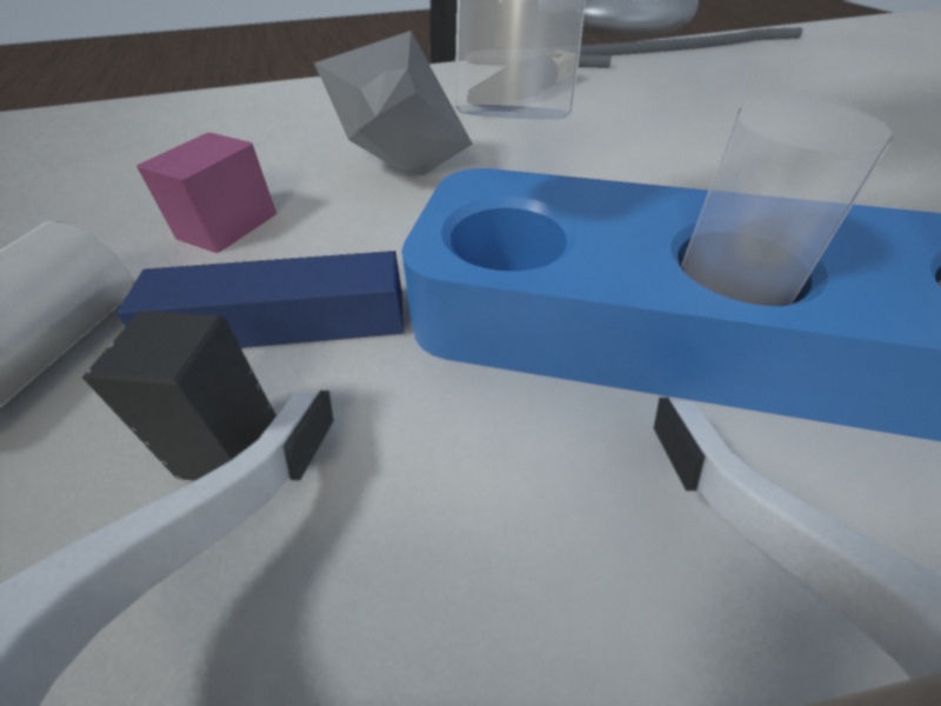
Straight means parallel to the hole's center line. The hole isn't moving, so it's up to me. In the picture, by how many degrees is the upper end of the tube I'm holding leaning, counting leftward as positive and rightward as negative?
-2°
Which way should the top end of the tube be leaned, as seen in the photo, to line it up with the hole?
Left
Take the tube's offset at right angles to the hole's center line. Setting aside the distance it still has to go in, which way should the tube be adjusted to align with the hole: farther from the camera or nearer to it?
Nearer
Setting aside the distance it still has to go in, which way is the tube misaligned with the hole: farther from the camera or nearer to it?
Farther
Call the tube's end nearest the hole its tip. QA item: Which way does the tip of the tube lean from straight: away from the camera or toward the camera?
The tip leans 23° toward the camera.
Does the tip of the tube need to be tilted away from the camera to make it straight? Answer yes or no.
yes
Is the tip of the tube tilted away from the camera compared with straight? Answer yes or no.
no
